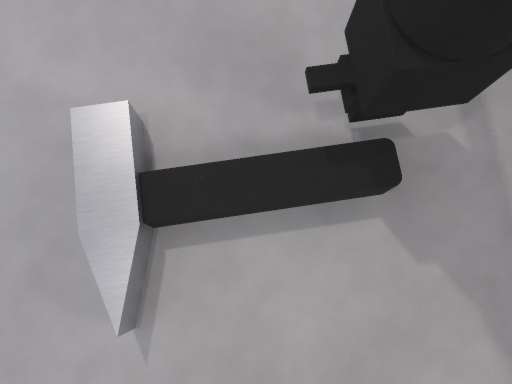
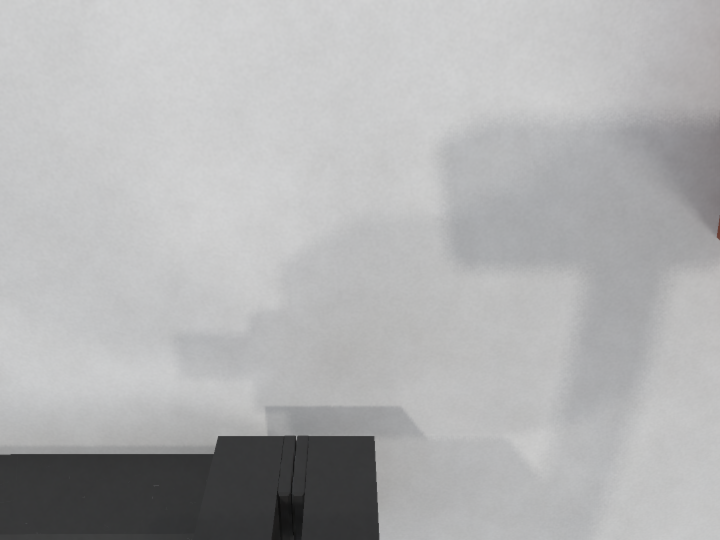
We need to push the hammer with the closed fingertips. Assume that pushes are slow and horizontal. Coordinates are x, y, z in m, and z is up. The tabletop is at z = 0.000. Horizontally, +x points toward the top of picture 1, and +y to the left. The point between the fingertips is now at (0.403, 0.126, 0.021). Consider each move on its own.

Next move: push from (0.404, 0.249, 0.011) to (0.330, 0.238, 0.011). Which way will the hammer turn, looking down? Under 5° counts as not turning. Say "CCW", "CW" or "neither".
CW

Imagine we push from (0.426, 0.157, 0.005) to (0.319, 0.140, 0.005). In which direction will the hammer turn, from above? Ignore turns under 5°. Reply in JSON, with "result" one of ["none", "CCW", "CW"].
{"result": "CW"}

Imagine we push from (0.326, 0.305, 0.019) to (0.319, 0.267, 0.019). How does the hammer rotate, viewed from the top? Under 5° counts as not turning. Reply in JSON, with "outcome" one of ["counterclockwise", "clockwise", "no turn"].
{"outcome": "counterclockwise"}

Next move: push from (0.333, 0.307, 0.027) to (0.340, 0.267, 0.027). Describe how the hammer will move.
It slides, and turns counterclockwise by about 20° (seen from above).

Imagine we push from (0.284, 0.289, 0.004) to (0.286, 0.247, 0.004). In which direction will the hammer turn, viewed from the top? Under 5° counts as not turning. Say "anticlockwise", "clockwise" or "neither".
anticlockwise

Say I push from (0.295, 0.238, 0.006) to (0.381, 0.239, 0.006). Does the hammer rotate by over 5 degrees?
Yes.

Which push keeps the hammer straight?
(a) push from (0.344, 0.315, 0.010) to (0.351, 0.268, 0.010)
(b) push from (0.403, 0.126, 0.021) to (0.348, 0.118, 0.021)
(a)
